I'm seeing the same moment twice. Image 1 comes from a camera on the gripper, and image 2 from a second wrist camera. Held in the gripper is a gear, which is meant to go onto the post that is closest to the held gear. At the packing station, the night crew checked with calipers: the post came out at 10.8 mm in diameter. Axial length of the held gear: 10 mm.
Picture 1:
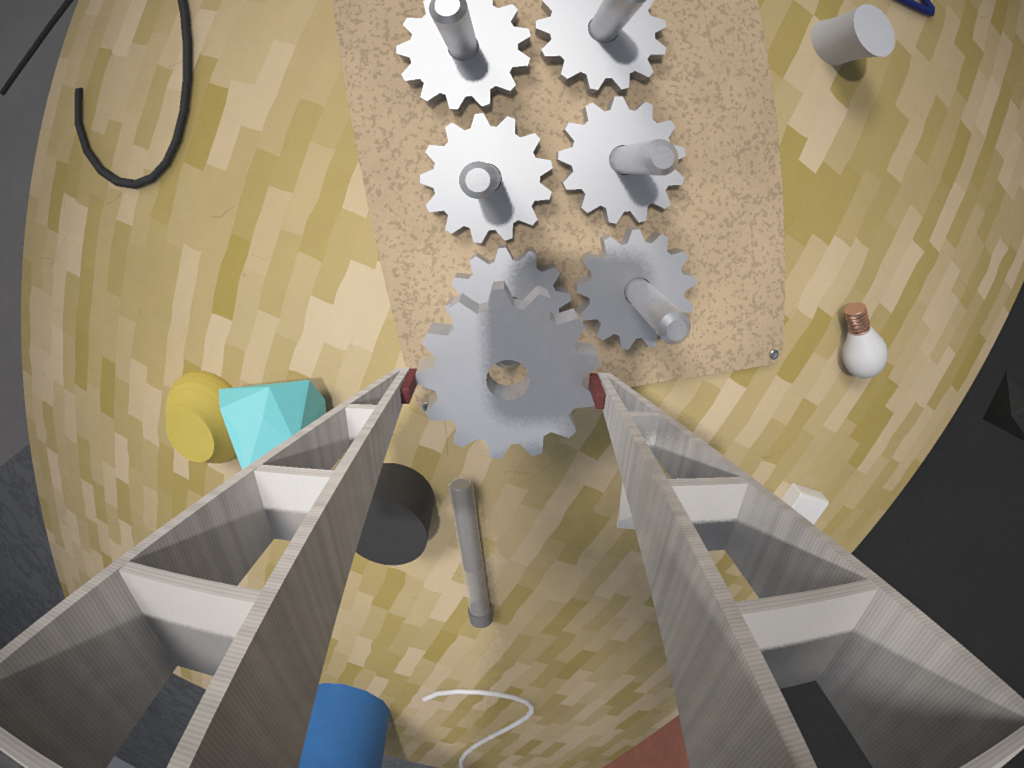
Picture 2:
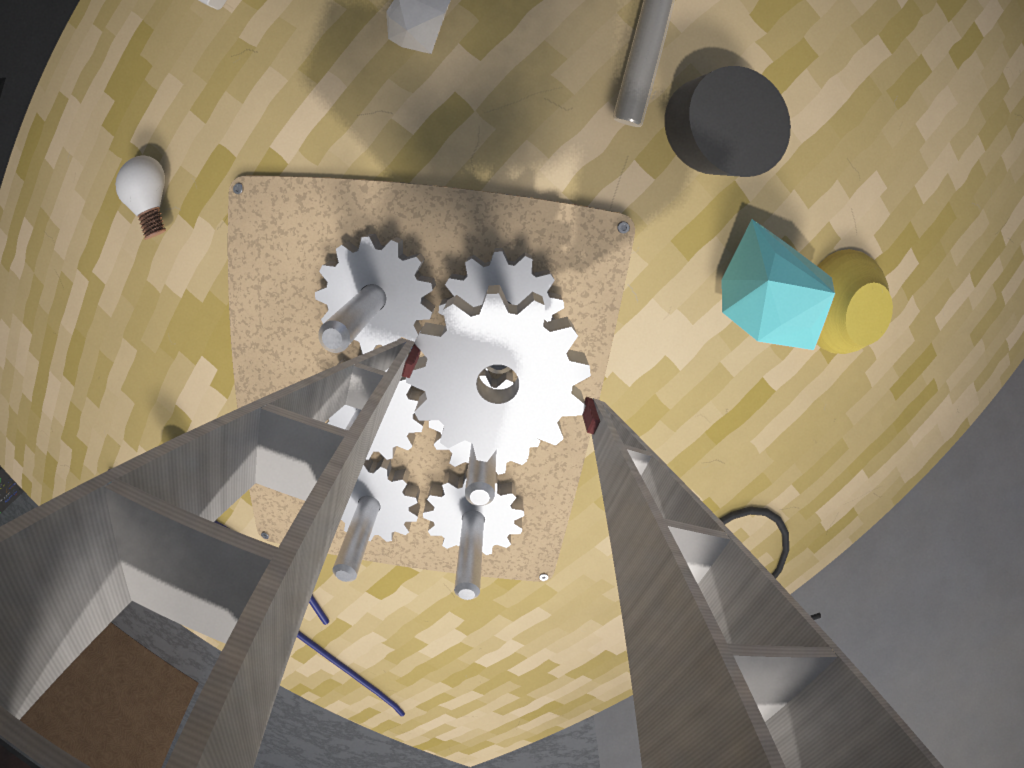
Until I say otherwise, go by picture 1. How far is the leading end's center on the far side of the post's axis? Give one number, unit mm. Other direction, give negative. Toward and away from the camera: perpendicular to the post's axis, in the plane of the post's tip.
0.2
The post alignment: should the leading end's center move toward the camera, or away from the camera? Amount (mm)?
toward, 0.2 mm
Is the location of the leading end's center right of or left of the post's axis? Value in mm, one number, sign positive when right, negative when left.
-0.1
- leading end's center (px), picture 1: (508, 366)
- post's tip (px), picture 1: (508, 354)
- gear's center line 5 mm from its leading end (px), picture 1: (508, 373)
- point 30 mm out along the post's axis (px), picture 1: (508, 398)
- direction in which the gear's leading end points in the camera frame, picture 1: [-0.01, -0.40, 0.92]
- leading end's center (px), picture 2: (498, 370)
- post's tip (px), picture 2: (498, 359)
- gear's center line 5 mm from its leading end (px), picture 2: (498, 377)
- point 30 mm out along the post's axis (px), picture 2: (496, 404)
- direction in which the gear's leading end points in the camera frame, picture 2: [0.00, -0.41, 0.91]
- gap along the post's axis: 8.7 mm
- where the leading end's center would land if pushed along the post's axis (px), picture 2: (499, 359)
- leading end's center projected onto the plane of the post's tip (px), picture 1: (508, 355)
